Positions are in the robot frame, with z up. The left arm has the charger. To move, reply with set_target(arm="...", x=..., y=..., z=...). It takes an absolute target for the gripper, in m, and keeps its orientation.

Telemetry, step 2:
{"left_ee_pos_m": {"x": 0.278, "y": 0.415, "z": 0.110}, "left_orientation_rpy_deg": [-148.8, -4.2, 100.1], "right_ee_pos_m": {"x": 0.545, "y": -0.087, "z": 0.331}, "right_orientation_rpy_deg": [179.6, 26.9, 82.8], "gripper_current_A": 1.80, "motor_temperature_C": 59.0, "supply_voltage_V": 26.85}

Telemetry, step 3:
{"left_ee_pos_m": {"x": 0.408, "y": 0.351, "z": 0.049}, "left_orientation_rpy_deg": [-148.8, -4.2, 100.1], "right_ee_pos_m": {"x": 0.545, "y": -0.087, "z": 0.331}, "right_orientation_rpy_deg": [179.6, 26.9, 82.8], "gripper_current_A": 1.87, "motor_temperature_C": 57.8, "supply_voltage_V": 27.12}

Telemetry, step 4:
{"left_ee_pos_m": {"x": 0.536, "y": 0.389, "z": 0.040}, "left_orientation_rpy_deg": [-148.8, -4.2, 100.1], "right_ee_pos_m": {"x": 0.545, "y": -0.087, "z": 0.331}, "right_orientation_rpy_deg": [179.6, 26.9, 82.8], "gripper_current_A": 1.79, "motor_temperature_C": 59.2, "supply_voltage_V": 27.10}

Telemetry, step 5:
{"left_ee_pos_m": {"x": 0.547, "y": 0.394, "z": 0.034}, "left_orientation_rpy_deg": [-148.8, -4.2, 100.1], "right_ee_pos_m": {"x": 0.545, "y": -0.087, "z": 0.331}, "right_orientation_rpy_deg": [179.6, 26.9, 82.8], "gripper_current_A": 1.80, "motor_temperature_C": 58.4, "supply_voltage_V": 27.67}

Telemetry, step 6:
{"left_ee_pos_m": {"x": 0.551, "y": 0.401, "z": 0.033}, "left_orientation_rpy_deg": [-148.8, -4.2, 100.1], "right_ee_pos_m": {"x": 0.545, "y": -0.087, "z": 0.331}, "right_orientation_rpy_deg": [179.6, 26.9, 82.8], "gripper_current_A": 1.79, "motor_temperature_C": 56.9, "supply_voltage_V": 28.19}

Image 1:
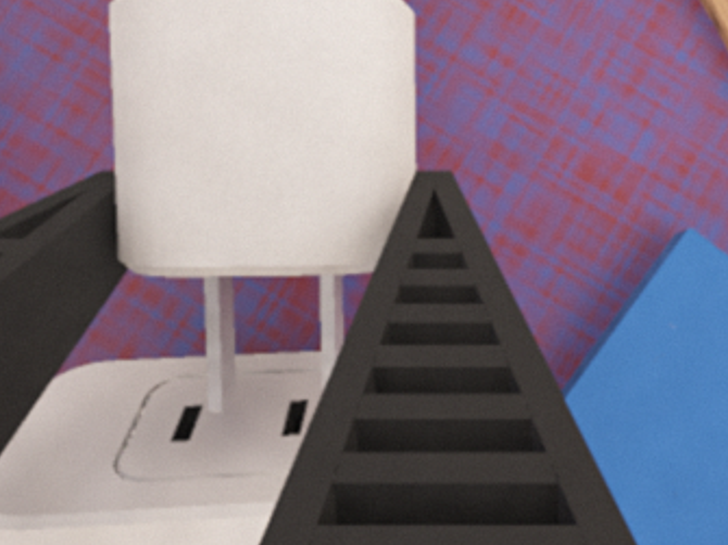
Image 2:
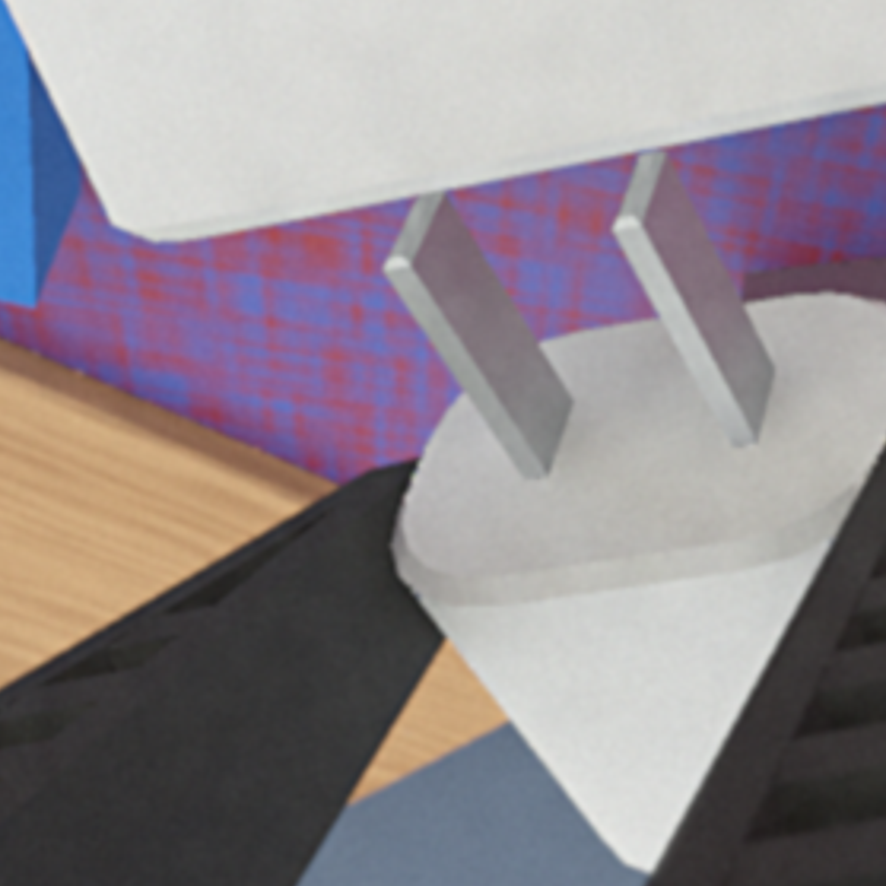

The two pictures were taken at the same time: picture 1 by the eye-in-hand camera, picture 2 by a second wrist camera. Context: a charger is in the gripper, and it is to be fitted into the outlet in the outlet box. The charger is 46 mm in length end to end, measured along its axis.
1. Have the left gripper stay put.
set_target(arm="left", x=0.551, y=0.401, z=0.033)
